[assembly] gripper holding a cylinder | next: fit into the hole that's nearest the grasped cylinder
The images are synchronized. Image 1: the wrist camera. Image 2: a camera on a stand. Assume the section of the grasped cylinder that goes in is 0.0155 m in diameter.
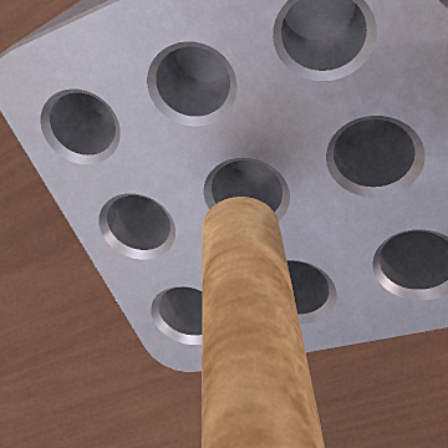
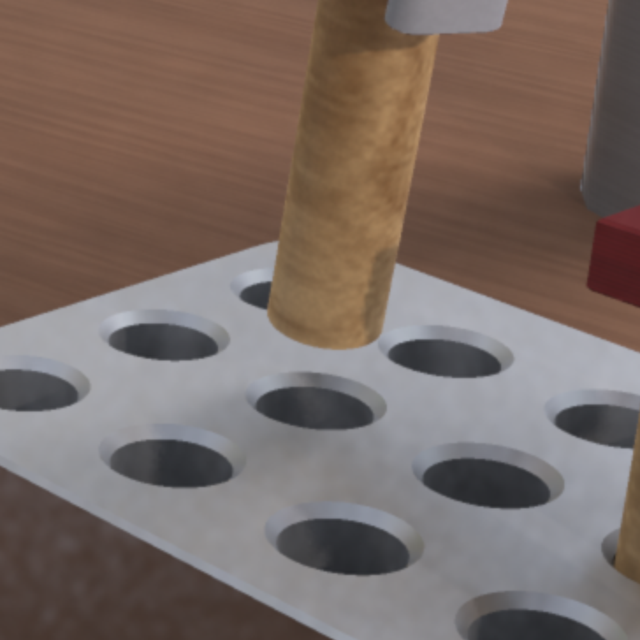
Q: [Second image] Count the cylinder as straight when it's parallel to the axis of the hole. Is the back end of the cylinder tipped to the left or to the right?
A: right
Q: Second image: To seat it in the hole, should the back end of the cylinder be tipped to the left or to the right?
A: left
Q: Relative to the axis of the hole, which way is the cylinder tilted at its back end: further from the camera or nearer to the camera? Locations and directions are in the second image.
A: Nearer
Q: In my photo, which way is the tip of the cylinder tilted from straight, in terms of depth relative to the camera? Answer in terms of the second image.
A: Away from the camera
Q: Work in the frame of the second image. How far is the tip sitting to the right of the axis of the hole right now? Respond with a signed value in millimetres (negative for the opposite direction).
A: 0.0
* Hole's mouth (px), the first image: [246, 195]
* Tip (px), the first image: [240, 228]
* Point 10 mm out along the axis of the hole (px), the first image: [242, 223]
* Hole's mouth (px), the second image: [315, 400]
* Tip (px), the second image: [324, 319]
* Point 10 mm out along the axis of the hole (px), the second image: [323, 333]
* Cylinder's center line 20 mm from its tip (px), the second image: [347, 189]
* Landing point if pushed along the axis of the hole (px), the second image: [316, 399]
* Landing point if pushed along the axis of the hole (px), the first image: [245, 194]
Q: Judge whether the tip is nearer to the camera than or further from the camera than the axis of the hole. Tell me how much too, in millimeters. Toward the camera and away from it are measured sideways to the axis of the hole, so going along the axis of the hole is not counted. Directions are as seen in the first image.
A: 0.1 mm nearer
